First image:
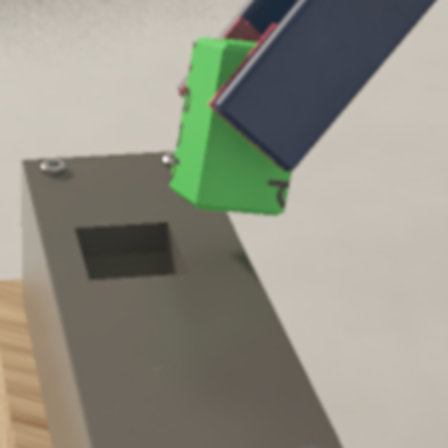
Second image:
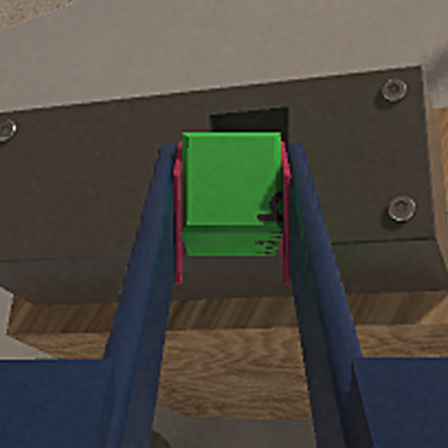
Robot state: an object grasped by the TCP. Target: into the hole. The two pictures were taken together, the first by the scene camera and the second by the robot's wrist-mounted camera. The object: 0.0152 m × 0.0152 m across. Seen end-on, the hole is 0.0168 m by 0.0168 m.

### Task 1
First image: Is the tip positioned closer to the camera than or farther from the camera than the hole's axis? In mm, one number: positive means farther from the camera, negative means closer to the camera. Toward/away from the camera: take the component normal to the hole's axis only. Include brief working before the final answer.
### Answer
The first image: tip at (224, 204), hole at (130, 250)
The second image: tip at (231, 212), hole at (246, 149)
Let g be the gap along the axis, d the offset away from the first image's camera, and s the offset to the right in the first image
s ≈ 15.1 mm
In the first image it looks 8.5 mm out along the axis: 0.85 g + 0.53 d - 0.02 s = 8.5
In the second image it looks -7.4 mm out along the axis: 0.5 g - 0.66 d - 0.56 s = -7.4
Solving: g = 7.7 mm, d = 4.2 mm
So: 4.2
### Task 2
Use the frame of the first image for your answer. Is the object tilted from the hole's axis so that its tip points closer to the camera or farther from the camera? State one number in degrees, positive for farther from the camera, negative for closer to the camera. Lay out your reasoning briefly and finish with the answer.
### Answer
If it were straight, the object would be seen about 60° from end-on
It's seen about 80° from end-on
Its upper end leans 80 - 60 = 20° farther from the camera, so its tip points closer to the camera
So: -20
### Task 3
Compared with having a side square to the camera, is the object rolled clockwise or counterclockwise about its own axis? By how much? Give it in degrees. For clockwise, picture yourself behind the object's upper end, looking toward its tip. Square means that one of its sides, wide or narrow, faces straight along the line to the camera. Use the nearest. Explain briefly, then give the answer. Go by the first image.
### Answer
Across its tip, its midline runs from (186, 200) to (261, 208)
Square to the camera, that would run from (185, 198) to (264, 210)
So it's rolled about 20° counterclockwise
So: 20° counterclockwise
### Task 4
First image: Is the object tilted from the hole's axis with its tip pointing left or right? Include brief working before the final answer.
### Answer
Tip at (224, 204)
20 mm back along its center line: (245, 84)
If it were straight, that would be at (236, 94)
The difference has a component of 9.8 px right
At about 6.31 px/mm, that's 9.8 / 6.31 = 1.6 mm
Its upper end leans asin(1.6 / 20) = 5° that way, so its tip points left
So: Left
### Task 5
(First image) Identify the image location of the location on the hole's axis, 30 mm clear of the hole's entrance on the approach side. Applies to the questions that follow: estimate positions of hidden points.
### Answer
(140, 87)
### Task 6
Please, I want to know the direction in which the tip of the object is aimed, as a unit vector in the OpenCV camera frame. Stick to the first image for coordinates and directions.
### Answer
[-0.12, 0.95, 0.30]
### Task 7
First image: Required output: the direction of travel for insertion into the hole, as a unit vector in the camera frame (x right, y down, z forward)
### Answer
[0.01, 0.80, 0.60]
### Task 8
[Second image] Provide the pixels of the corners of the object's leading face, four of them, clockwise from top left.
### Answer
(195, 176), (267, 175), (269, 250), (194, 251)
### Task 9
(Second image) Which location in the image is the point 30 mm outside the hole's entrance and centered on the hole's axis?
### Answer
(194, 77)
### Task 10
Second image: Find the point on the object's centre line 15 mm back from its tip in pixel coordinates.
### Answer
(231, 195)
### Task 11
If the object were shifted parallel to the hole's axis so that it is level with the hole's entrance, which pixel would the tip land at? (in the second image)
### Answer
(244, 227)
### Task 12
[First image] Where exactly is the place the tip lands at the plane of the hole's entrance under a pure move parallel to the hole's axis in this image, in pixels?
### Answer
(219, 243)
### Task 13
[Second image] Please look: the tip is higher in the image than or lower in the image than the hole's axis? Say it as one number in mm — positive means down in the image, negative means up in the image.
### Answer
15.7
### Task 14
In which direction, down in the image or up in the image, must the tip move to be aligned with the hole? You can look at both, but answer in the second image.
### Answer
Up
